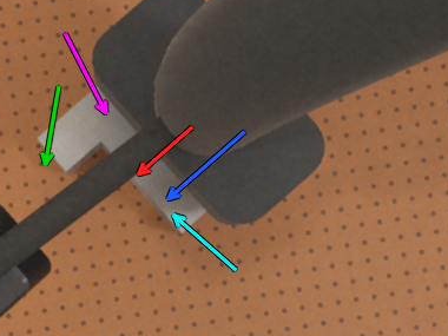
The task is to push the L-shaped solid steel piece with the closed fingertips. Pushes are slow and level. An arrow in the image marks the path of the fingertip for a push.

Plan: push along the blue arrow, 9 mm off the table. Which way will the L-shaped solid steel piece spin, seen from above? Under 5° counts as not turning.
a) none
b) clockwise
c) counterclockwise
b
